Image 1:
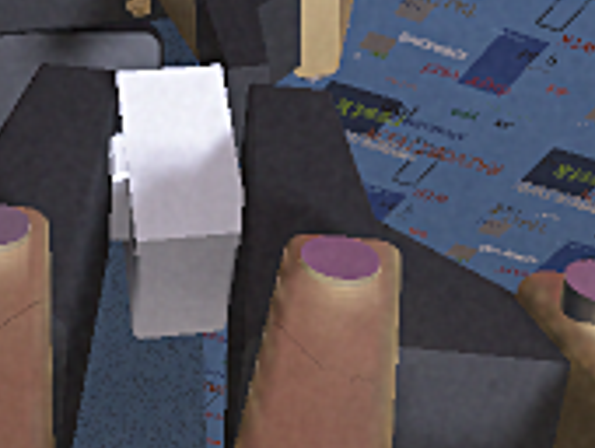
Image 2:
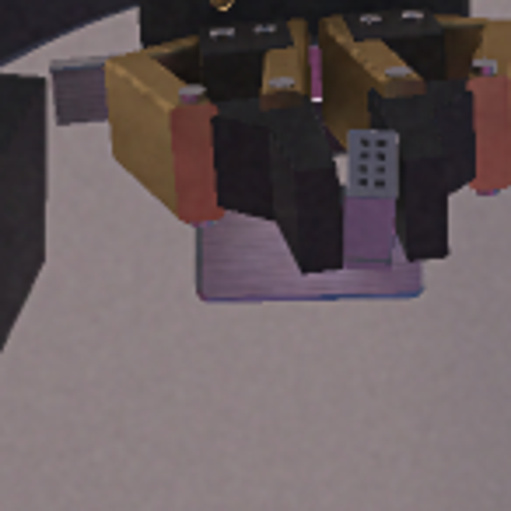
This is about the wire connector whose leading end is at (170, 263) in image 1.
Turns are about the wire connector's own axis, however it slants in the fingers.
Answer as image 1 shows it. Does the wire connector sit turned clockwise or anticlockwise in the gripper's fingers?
anticlockwise

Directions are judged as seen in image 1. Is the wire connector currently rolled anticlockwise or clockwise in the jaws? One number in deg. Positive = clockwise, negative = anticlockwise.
-12

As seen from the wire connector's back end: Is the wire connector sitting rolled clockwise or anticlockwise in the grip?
anticlockwise

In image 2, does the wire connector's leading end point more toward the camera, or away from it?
toward
